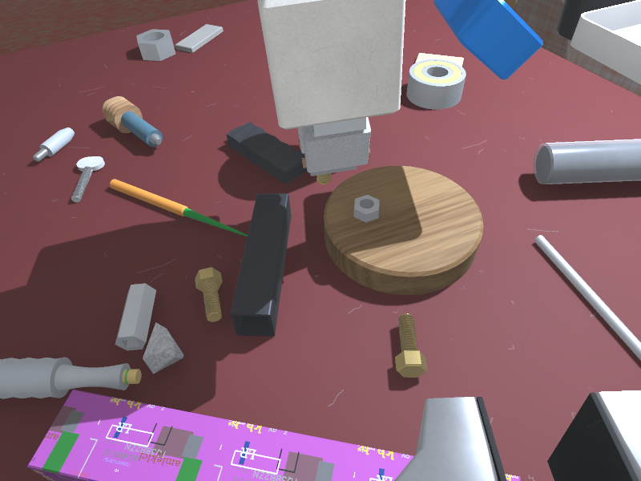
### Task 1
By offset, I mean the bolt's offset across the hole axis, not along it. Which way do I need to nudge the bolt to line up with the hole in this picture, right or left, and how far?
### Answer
Right, 24.3 mm
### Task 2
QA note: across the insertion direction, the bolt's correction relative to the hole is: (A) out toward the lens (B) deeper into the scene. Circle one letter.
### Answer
B
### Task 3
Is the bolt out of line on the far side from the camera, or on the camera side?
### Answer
On the camera side, 1.3 mm.
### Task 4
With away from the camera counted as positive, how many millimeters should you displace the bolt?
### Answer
1.3 mm
